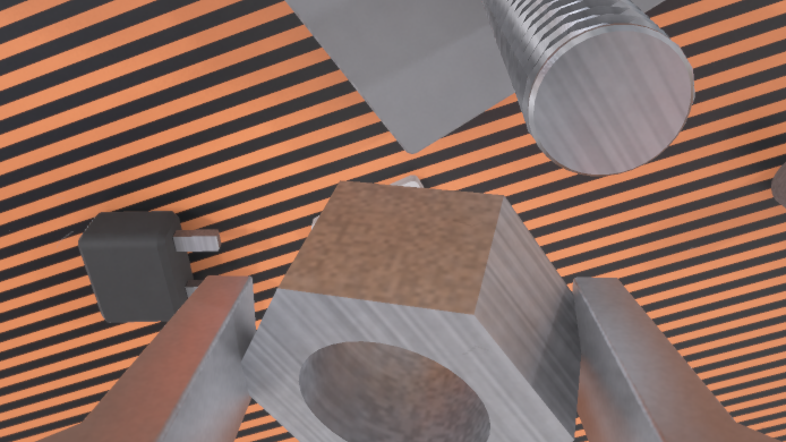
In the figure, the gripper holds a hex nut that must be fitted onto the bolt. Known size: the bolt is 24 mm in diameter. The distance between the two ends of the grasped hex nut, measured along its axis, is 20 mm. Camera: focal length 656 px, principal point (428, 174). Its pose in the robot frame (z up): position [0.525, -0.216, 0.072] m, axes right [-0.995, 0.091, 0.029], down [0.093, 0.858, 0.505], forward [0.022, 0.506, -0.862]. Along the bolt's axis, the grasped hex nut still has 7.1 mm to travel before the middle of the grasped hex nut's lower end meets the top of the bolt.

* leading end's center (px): (431, 289)
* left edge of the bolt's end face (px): (535, 128)
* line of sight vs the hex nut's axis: 49°
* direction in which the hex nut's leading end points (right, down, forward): [0.24, -0.59, 0.77]
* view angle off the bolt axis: 30°
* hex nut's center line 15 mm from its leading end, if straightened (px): (435, 365)
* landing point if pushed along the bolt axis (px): (429, 259)

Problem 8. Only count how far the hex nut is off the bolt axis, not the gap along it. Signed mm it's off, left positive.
31.6 mm

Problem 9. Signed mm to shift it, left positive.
-31.6 mm

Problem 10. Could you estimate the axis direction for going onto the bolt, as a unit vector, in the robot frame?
[0.00, 0.00, -1.00]

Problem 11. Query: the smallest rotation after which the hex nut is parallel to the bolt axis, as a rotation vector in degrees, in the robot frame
[5, -16, 0]

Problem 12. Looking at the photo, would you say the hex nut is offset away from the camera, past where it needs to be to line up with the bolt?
Yes

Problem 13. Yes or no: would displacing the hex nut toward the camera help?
Yes

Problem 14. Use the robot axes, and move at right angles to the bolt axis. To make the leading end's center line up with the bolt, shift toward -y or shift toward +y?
-y

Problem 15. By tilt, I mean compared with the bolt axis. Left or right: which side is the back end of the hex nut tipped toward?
Left

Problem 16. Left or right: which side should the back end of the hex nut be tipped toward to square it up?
Right
